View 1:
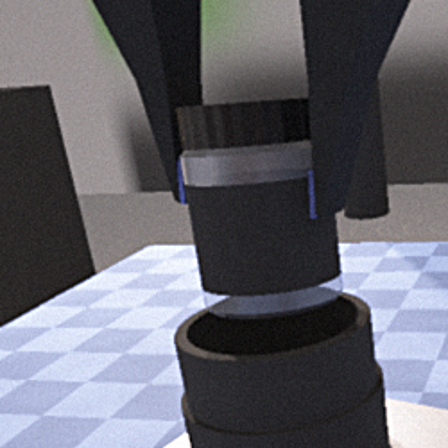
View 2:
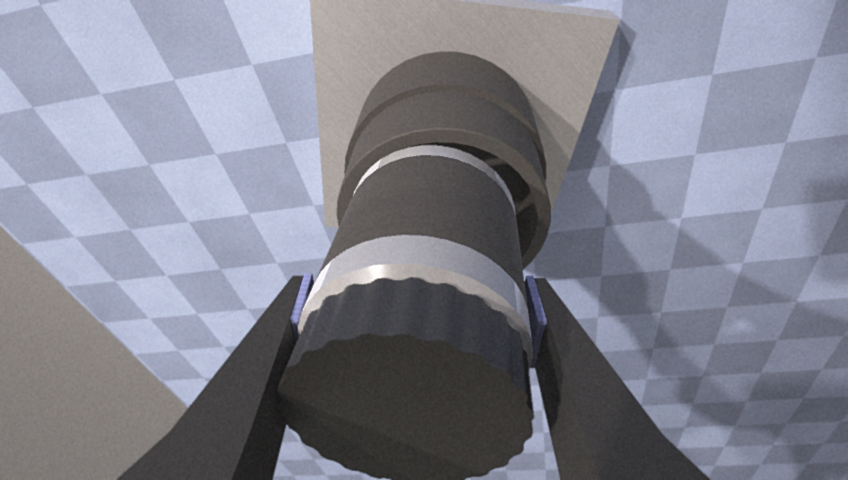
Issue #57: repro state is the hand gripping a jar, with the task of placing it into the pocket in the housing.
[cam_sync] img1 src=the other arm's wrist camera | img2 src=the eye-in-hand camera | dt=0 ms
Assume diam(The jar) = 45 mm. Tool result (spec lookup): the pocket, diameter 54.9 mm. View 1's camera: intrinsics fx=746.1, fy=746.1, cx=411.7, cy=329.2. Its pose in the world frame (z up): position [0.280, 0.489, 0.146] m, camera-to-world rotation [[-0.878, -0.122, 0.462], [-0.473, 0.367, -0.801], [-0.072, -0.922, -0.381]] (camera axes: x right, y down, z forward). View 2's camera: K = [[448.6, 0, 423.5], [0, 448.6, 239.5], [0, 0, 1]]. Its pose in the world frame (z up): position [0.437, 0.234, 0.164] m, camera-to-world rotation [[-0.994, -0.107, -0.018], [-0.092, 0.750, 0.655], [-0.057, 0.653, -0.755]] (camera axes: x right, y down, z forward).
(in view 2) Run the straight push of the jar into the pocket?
Not yet. Tilt the jar's tail end 2° right and 5° away from the camera, pivoting on its leading end. Move the jar 6.2 mm away from the camera. Then guide it straight in.

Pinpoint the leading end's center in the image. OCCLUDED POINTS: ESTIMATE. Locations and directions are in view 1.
(275, 300)

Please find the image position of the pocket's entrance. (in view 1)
(273, 319)

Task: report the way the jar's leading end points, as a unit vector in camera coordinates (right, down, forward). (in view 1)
[0.07, 0.95, 0.30]

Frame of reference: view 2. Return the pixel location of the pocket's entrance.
(442, 225)

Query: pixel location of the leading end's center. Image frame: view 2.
(432, 217)

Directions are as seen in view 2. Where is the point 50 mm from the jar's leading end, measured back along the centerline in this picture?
(412, 362)

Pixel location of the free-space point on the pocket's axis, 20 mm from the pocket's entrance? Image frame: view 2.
(440, 274)

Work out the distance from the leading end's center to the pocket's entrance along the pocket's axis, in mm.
4.1 mm

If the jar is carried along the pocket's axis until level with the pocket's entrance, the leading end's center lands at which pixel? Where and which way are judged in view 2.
(433, 208)

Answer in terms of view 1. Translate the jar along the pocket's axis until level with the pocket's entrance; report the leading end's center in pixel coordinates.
(277, 312)

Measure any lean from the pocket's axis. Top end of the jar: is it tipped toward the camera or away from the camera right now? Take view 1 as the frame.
away

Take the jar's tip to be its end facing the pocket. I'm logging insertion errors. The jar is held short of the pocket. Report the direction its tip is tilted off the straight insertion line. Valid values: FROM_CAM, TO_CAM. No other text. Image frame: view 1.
TO_CAM

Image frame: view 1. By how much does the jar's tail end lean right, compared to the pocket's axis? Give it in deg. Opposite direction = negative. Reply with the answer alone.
+1
